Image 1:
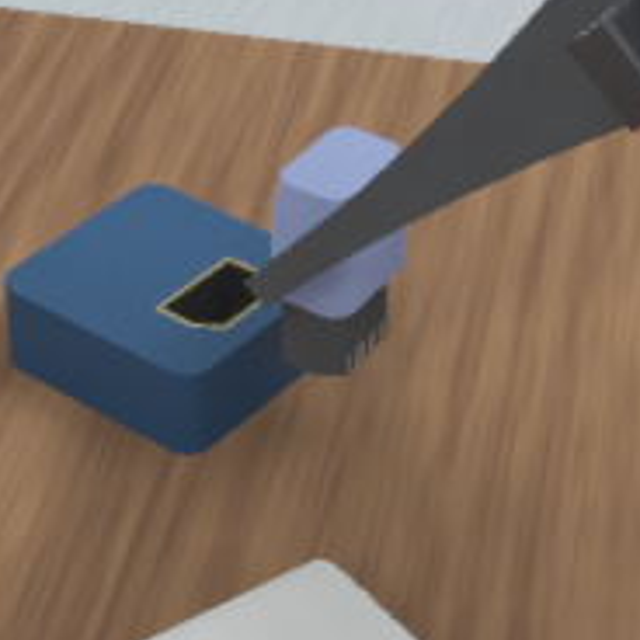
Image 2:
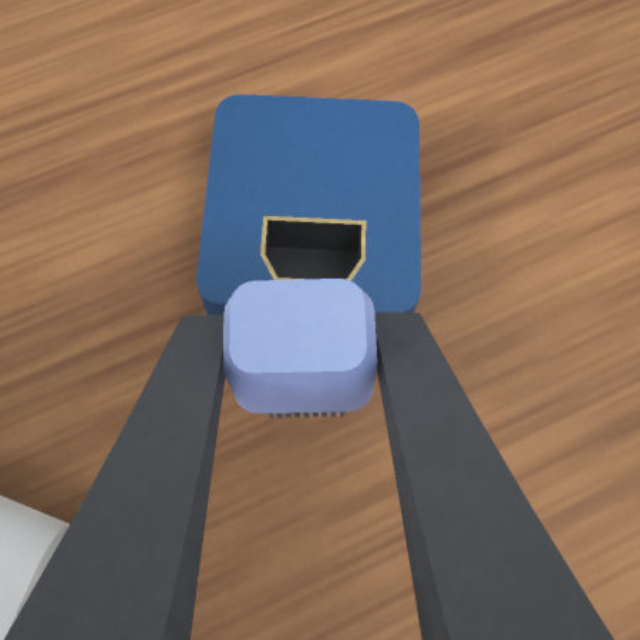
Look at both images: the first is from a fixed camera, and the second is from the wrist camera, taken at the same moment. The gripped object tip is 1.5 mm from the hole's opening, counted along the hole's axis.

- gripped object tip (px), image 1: (339, 345)
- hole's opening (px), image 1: (221, 296)
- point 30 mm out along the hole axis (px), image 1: (220, 136)
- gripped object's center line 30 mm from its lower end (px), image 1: (340, 185)
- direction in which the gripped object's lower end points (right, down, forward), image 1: [-0.01, 0.78, 0.63]
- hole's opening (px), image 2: (313, 250)
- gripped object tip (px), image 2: (306, 384)
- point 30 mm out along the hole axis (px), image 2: (314, 177)
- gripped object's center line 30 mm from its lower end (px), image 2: (298, 333)
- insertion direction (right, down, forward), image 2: [0.01, 0.48, 0.88]
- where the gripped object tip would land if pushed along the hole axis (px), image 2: (306, 386)
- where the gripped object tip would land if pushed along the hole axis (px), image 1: (338, 353)
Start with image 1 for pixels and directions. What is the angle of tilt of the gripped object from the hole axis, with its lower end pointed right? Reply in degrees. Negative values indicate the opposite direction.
1
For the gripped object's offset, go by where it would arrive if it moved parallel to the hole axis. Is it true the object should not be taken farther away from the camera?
No
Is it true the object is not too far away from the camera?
Yes
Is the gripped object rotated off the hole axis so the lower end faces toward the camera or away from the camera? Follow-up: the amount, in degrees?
away, 1°
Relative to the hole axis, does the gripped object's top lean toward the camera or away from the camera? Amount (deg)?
toward, 1°
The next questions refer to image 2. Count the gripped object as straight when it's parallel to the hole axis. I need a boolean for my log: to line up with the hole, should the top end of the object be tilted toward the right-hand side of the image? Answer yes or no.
yes
